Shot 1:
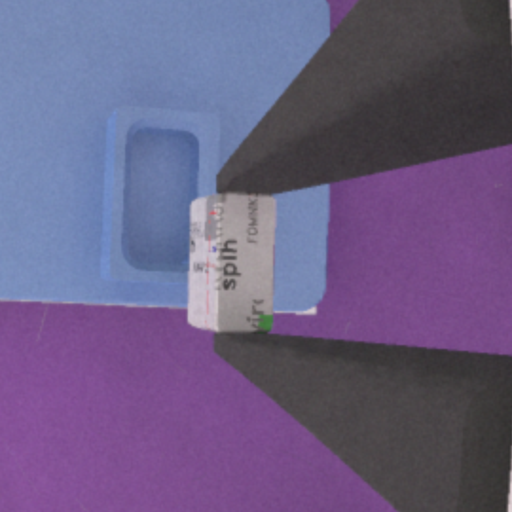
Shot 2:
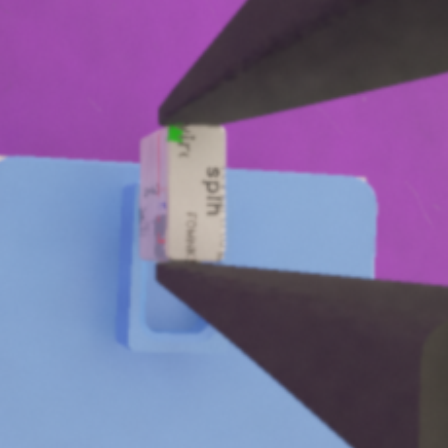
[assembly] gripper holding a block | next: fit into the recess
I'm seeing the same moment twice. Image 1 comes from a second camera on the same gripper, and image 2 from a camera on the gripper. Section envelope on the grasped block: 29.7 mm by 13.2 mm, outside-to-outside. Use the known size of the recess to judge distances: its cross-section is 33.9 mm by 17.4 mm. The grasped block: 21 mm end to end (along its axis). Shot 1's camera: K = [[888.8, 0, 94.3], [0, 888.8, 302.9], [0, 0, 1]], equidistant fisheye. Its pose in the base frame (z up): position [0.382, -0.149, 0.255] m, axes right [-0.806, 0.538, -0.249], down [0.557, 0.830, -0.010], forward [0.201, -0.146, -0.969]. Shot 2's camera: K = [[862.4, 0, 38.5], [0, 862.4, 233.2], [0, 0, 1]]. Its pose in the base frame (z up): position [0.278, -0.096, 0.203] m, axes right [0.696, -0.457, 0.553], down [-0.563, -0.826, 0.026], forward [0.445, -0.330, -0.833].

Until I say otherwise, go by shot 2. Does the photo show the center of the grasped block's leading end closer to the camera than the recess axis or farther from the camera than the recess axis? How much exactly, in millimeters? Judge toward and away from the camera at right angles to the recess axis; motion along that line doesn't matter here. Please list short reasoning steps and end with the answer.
Shot 2: leading end at [165, 199], recess at [182, 268]
Shot 1: leading end at [215, 263], recess at [166, 194]
Let g be the gap along the axis, d the offset away from shot 2's camera, and s the offset downward in shot 2
s ≈ -16.9 mm
In shot 2 it looks -6.2 mm out along the axis: 0.33 g + 0.94 d + 0.11 s = -6.2
In shot 1 it looks 4.1 mm out along the axis: 0.27 g - 0.86 d + 0.43 s = 4.1
Solving: g = 12.9 mm, d = -9.2 mm
=> 9.2 mm closer
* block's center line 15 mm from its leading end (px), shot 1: [236, 263]
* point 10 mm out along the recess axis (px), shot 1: [176, 190]
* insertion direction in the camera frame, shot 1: [-0.17, -0.01, 0.99]
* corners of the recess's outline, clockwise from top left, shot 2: [152, 200], [217, 204], [211, 335], [146, 333]
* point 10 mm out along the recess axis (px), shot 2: [195, 270]
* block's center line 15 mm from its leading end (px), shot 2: [186, 195]
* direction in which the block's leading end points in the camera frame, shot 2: [-0.17, 0.03, 0.99]
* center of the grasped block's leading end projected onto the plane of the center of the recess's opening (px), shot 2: [149, 201]
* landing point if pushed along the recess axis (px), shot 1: [200, 264]
